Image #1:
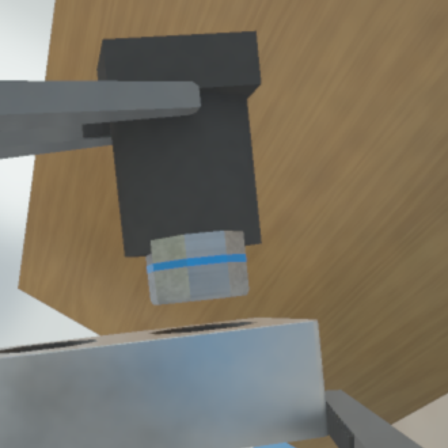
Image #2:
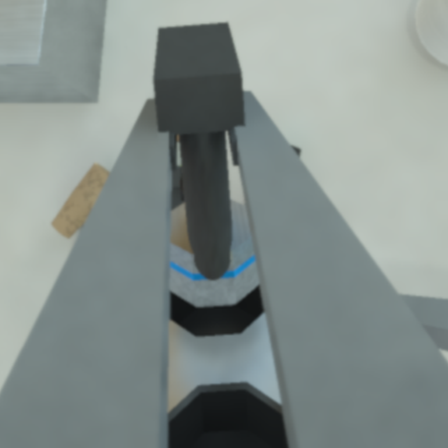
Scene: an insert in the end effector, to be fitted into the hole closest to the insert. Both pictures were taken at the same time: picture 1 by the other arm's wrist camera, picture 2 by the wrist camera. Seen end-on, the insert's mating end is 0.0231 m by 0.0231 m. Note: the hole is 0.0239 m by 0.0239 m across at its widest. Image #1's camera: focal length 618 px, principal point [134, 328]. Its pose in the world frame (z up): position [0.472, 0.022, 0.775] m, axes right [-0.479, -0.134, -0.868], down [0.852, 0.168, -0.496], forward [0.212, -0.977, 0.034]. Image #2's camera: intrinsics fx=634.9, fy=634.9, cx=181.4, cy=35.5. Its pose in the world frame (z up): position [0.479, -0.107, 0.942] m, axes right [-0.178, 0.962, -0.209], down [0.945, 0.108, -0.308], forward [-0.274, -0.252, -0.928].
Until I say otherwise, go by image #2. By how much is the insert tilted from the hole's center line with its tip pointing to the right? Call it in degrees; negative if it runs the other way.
0

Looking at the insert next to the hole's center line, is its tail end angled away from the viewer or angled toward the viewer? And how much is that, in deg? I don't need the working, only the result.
0 deg

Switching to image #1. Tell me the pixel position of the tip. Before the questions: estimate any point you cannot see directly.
[199, 300]

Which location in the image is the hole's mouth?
[202, 327]

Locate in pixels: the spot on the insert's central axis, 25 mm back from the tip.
[188, 200]

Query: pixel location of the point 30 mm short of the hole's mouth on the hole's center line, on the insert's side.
[189, 208]

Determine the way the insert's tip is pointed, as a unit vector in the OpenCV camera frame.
[0.11, 0.99, 0.04]

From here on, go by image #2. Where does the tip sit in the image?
[213, 275]

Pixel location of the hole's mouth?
[215, 298]

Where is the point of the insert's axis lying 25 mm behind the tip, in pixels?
[206, 189]

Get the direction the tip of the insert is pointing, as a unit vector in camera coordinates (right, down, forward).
[0.08, 0.95, 0.30]

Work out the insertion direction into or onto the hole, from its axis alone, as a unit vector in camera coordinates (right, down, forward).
[0.08, 0.95, 0.30]

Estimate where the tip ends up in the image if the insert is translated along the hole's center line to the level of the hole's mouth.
[215, 298]

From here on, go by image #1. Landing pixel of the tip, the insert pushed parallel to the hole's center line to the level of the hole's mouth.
[202, 327]

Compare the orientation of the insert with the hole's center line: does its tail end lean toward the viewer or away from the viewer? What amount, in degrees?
0 deg
